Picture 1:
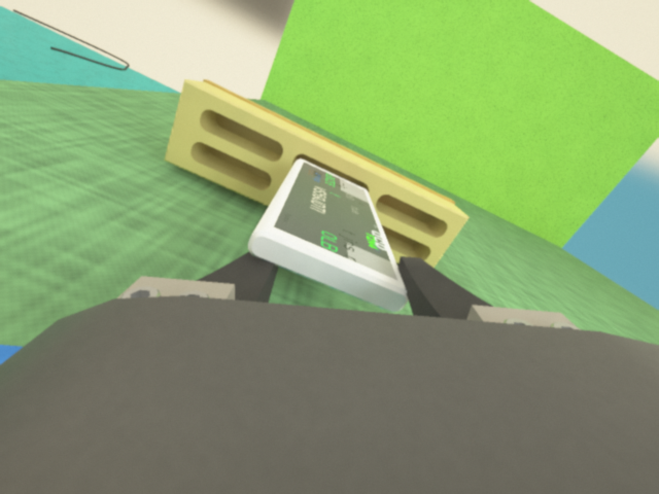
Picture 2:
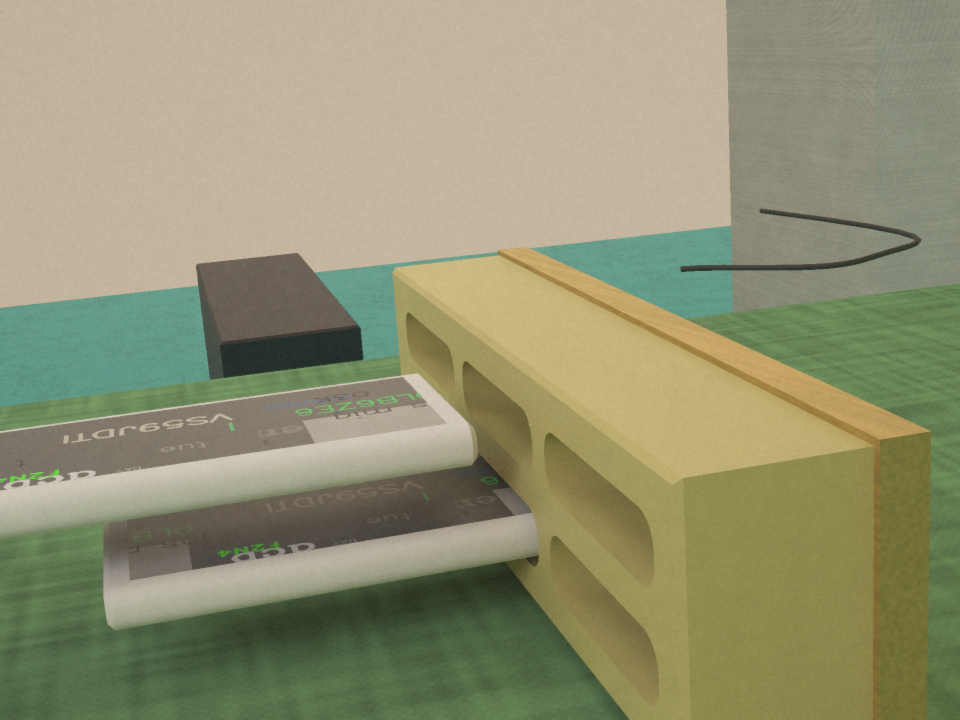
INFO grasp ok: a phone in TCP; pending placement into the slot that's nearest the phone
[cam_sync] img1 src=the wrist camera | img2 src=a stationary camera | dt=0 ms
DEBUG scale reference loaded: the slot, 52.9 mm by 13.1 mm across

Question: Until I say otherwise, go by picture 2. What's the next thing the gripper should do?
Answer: It's lined up and straight, so slide it straight in.
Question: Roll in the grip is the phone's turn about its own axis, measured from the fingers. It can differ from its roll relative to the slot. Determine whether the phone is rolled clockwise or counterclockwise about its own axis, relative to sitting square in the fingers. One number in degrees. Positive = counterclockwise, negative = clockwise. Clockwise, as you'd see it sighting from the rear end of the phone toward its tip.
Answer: -20
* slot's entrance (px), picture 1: (330, 178)
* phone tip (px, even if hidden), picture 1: (331, 180)
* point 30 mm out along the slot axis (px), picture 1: (330, 190)
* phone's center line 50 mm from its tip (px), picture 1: (331, 206)
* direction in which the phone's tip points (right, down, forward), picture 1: [0.02, -0.40, 0.92]
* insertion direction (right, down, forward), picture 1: [0.02, -0.40, 0.92]
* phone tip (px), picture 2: (447, 415)
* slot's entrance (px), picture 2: (494, 412)
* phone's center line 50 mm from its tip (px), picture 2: (210, 450)
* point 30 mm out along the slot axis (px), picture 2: (357, 432)
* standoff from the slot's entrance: 10.2 mm
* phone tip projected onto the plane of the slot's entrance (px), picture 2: (494, 408)
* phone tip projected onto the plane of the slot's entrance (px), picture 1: (331, 177)
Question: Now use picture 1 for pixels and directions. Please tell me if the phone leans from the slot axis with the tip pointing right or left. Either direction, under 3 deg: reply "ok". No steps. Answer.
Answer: ok
